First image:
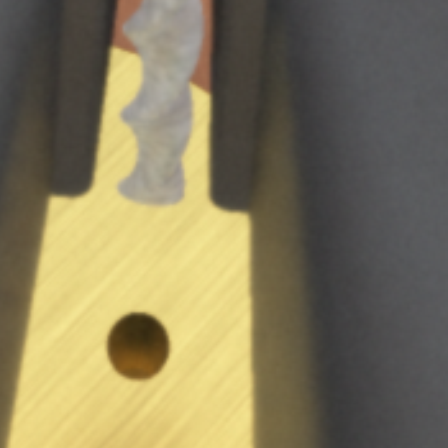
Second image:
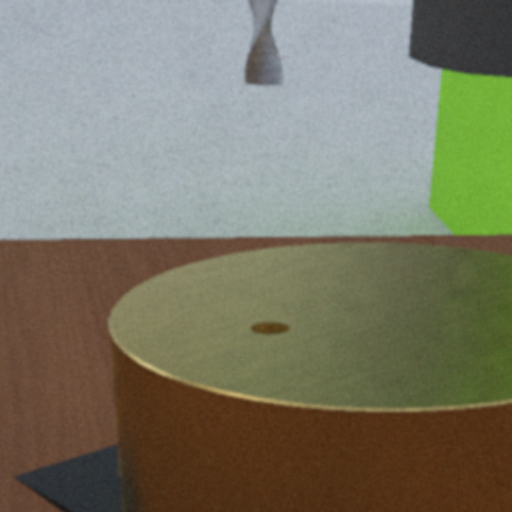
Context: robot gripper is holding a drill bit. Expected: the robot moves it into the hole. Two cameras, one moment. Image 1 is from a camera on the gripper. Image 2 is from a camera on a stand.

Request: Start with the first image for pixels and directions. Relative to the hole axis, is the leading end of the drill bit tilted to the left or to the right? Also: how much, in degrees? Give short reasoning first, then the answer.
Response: Leading end at [150, 190]
30 mm back along its center line: [162, 38]
If it were straight, that would be at [162, 41]
The difference has a component of 0.4 px to the left
At about 13.03 px/mm, that's 0.4 / 13.03 = 0.0 mm
Its tail end leans asin(0.0 / 30) = 0° that way
=> 0°
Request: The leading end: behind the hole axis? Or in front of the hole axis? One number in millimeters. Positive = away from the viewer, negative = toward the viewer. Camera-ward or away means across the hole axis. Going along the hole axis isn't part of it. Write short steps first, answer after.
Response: The first image: leading end at [150, 190], hole at [138, 346]
The second image: leading end at [263, 84], hole at [270, 328]
Let g be the gap along the axis, d the offset away from the first image's camera, and s the offset to the right in the first image
s ≈ 0.0 mm
In the first image it looks 12.6 mm out along the axis: 0.28 g + 0.96 d = 12.6
In the second image it looks 38.6 mm out along the axis: 0.95 g - 0.31 d + 0.05 s = 38.6
Solving: g = 41.0 mm, d = 1.2 mm
=> +1.2
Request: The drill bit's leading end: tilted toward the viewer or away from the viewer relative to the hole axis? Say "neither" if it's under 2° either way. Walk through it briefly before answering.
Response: Leading end at [150, 190]
30 mm back along its center line: [162, 38]
If it were straight, that would be at [162, 41]
The difference has a component of 3.3 px away from the viewer
At about 12.32 px/mm, that's 3.3 / 12.32 = 0.3 mm
Its tail end leans asin(0.3 / 30) = 1° that way, so its leading end points toward the viewer
=> neither
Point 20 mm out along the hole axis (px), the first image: [143, 283]
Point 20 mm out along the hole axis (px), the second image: [267, 213]
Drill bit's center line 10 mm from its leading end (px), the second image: [262, 17]
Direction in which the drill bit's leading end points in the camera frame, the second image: [-0.01, 0.90, 0.44]
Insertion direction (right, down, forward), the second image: [-0.01, 0.90, 0.43]
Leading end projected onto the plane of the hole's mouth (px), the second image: [268, 330]
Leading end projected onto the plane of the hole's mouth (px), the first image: [139, 333]
